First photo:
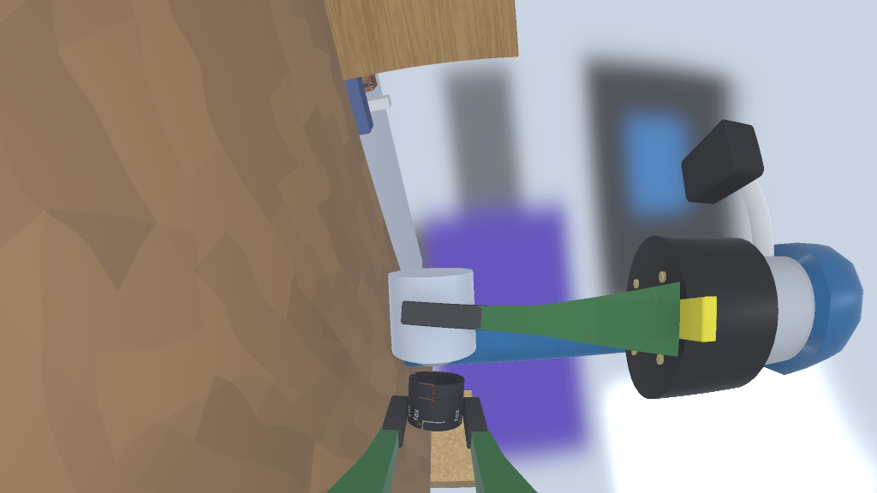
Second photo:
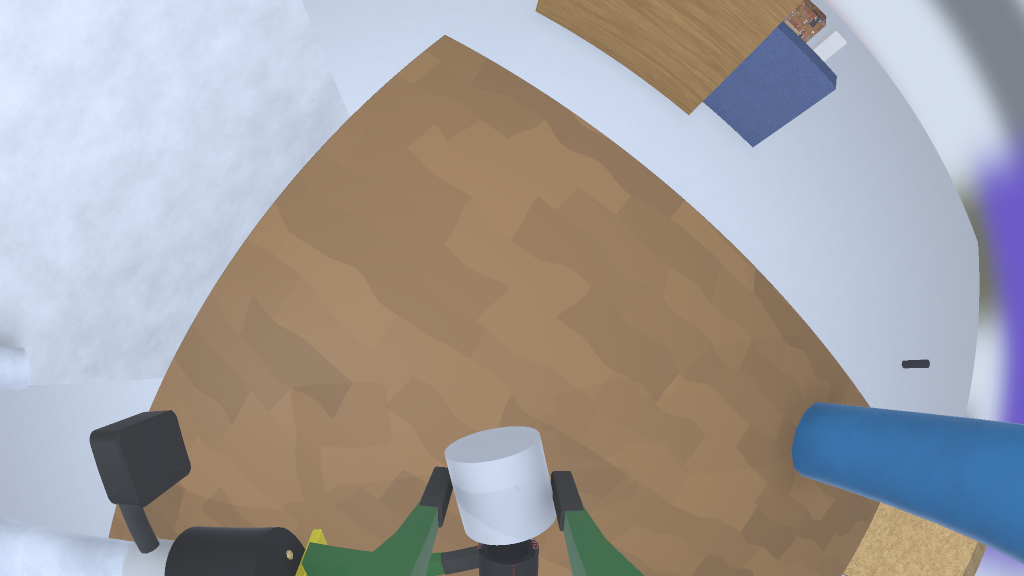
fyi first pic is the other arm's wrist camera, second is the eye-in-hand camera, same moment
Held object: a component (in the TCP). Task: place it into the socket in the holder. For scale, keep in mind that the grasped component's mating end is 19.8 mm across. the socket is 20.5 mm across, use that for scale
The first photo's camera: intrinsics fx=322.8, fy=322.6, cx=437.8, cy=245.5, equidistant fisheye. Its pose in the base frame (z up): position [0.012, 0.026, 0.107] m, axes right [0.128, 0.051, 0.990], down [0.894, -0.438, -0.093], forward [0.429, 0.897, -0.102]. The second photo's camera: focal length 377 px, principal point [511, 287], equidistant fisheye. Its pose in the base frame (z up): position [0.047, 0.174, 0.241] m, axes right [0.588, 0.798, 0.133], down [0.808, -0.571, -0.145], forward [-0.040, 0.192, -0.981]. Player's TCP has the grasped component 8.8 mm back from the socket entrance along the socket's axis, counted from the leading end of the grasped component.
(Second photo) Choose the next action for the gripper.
Tilt the component's tail end 11° to the right and 2° nearer to the camera, pivoting on its tip. Shift the component 2.3 mm to the left and 2.1 mm nearer to the camera. Then guide it straight in.
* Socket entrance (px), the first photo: [436, 377]
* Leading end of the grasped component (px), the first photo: [434, 359]
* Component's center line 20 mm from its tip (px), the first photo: [432, 321]
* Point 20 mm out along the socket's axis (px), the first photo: [438, 338]
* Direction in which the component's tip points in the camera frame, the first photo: [0.04, 1.00, 0.03]
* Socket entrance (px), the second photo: [508, 546]
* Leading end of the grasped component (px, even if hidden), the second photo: [513, 529]
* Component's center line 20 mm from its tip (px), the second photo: [503, 492]
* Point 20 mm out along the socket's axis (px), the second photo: [507, 511]
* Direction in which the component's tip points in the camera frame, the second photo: [0.20, 0.98, -0.06]
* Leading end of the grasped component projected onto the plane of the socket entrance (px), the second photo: [513, 543]
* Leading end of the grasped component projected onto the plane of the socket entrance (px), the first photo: [433, 375]
